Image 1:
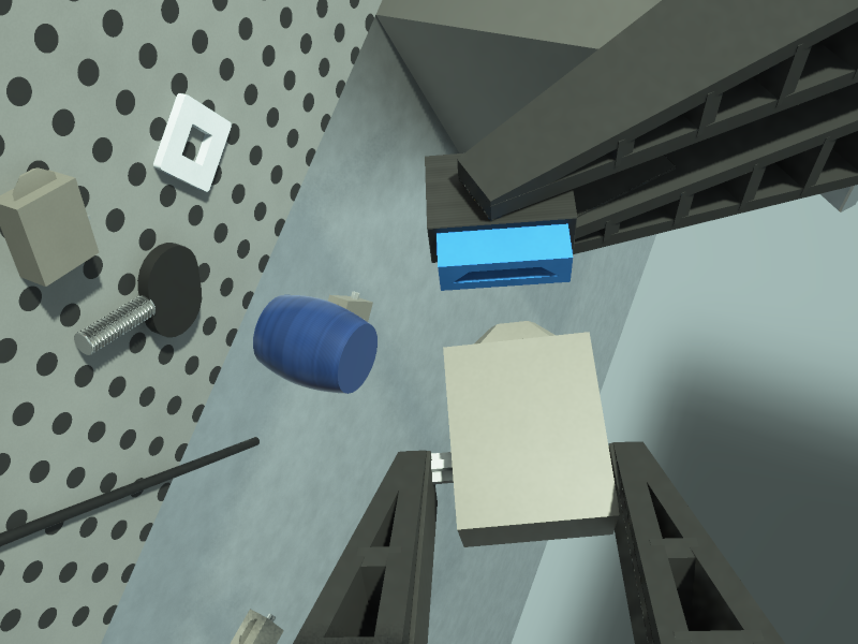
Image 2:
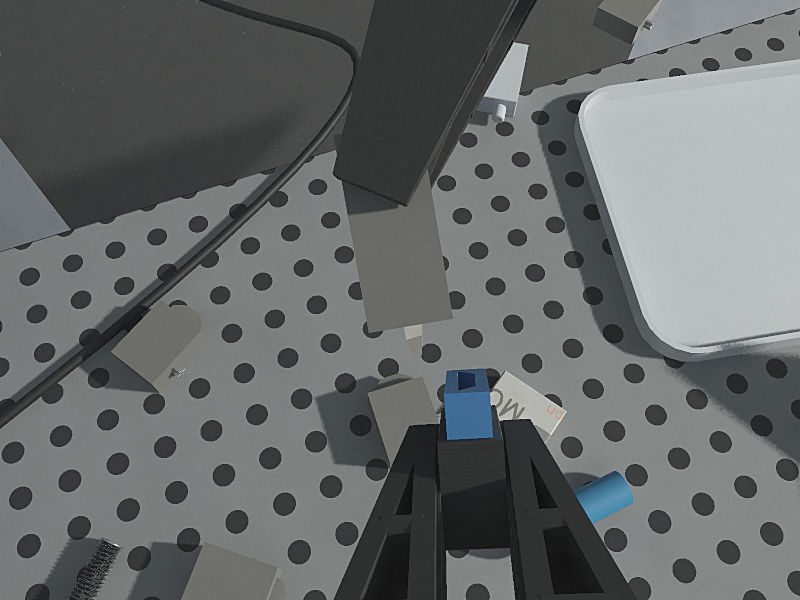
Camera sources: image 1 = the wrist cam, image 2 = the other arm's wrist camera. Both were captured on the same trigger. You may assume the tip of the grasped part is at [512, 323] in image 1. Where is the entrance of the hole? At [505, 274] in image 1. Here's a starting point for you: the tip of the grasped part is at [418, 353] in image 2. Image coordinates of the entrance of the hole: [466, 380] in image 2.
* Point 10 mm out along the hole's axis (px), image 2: [462, 320]
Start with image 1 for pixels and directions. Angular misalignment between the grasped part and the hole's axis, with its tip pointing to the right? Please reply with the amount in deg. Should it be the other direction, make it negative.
-1.3
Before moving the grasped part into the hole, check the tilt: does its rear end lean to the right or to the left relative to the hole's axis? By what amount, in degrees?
Right, 1.3°
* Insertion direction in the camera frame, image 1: [-0.03, -0.84, 0.54]
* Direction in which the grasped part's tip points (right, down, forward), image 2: [0.17, 0.98, 0.08]
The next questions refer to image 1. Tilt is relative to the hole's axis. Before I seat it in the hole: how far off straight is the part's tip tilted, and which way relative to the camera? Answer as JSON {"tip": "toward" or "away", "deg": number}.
{"tip": "toward", "deg": 5.7}
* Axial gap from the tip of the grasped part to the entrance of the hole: 5 mm
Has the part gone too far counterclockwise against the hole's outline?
Yes
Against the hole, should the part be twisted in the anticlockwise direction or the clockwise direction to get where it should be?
clockwise
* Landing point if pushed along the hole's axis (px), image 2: [421, 383]
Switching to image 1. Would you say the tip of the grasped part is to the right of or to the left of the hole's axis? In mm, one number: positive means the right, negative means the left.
0
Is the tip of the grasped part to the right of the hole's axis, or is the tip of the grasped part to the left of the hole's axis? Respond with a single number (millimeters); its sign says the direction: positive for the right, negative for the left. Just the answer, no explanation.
0
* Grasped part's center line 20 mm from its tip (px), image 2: [398, 234]
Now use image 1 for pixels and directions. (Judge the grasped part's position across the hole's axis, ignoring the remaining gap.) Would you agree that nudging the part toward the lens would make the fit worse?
No
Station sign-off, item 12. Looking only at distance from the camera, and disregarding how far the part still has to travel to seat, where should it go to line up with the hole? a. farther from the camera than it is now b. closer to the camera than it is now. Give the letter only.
b
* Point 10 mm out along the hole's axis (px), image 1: [509, 324]
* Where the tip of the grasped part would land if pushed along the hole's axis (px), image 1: [510, 299]
